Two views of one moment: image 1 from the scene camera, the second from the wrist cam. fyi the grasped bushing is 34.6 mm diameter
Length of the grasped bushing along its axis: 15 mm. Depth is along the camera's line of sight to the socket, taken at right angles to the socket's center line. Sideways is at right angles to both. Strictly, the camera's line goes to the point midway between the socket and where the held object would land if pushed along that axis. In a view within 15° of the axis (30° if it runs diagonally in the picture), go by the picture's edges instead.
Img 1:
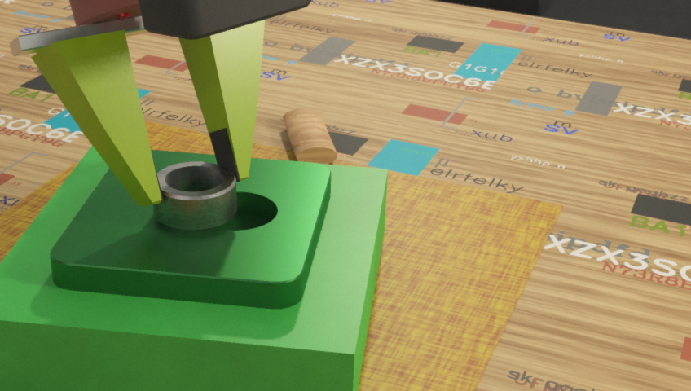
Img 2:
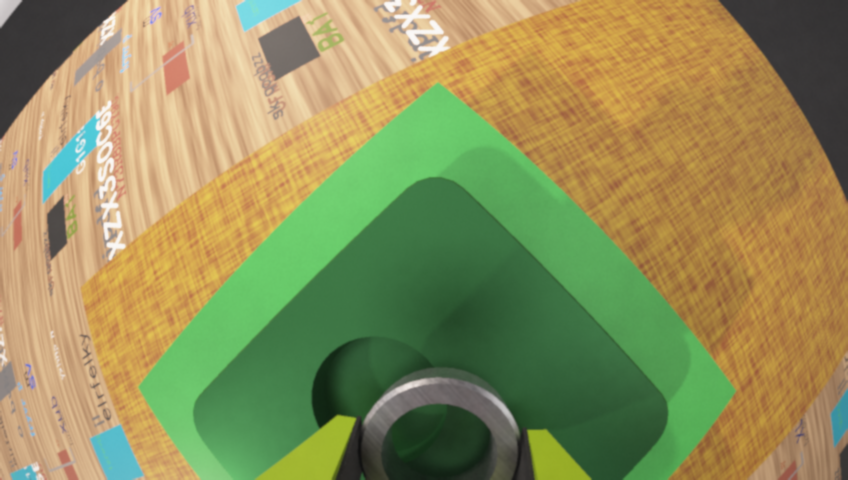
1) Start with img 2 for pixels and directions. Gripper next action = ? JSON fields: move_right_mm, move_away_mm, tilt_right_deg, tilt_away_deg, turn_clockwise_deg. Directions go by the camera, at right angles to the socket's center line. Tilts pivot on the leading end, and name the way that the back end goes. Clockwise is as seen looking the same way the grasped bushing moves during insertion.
{"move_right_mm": -17.5, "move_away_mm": -1.0, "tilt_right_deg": 0, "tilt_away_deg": 0, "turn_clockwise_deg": 0}
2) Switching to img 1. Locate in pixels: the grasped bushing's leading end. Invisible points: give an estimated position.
[195, 209]
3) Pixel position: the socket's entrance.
[236, 210]
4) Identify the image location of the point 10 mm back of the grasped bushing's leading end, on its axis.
[194, 188]
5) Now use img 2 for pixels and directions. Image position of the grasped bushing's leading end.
[440, 434]
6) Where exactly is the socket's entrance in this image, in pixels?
[376, 404]
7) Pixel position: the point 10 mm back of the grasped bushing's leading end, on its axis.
[439, 449]
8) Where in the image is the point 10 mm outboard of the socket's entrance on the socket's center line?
[368, 414]
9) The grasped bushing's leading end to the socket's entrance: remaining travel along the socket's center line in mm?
2.2 mm
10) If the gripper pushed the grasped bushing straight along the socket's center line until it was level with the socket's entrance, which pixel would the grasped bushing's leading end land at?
[441, 432]
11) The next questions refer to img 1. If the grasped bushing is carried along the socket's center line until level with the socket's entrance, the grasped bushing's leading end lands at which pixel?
[195, 214]
